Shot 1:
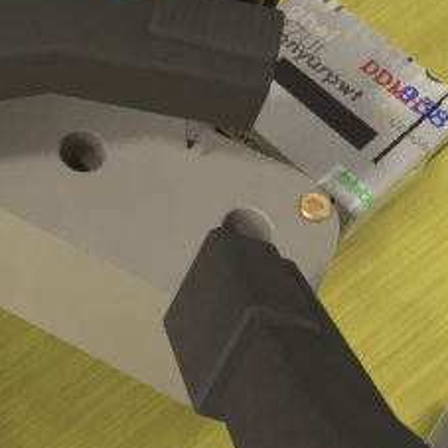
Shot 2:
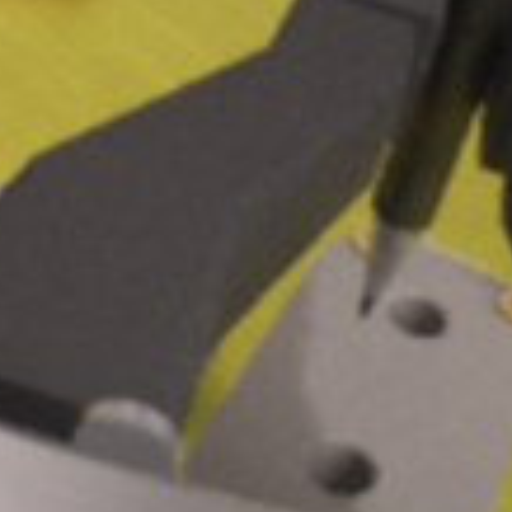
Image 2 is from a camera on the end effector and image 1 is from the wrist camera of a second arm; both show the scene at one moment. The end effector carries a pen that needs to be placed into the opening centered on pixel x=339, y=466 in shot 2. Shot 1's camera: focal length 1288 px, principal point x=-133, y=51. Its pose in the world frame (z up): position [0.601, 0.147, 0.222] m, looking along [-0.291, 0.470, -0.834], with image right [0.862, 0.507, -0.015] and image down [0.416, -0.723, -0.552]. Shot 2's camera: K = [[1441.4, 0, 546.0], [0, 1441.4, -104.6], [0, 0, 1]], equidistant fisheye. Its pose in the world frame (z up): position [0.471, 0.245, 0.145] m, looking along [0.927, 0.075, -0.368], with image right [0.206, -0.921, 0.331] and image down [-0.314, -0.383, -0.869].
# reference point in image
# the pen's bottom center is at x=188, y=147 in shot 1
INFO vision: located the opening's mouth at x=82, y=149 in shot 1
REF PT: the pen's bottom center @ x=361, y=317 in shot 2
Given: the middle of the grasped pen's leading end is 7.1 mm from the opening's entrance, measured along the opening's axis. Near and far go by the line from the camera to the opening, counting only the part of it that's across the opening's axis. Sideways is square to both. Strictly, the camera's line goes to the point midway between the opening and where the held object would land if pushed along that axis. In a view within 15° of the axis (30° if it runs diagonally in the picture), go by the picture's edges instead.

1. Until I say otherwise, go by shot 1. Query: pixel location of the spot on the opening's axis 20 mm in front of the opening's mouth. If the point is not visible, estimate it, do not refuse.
x=99, y=85
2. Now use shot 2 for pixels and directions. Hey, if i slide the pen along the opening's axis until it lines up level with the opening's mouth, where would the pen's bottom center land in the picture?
x=345, y=362
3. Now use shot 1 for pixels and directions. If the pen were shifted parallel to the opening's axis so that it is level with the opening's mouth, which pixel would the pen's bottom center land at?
x=180, y=169
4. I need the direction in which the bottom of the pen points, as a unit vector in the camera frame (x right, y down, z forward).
[0.05, 0.56, 0.83]
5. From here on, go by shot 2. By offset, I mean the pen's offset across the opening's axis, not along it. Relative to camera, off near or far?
Far
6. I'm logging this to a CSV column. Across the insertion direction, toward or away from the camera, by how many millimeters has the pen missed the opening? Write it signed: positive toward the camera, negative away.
-15.5
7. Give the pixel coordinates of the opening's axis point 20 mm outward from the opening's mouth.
x=392, y=329
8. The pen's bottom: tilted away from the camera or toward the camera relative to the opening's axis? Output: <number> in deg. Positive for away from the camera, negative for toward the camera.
2
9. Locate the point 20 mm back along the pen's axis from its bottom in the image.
x=413, y=179
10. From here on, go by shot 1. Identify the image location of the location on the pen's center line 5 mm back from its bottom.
x=193, y=131
